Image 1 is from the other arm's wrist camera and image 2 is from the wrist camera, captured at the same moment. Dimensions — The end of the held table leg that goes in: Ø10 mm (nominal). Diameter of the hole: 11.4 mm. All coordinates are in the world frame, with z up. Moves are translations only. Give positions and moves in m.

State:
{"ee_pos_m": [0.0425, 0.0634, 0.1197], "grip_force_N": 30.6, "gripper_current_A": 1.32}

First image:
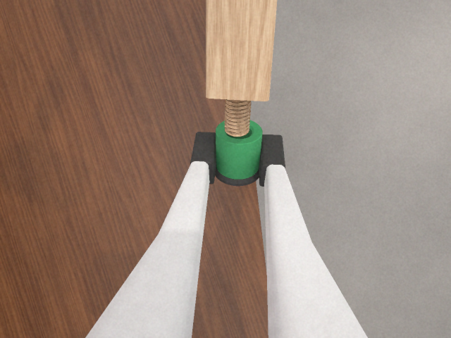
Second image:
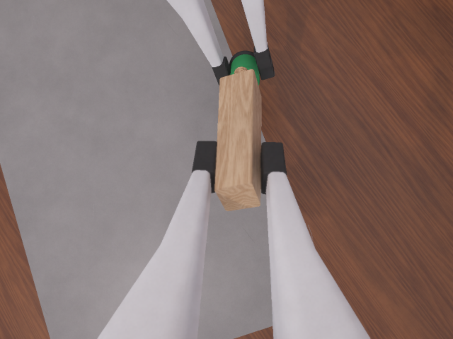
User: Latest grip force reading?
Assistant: 30.6 N

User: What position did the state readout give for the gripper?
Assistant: [0.0425, 0.0634, 0.1197]
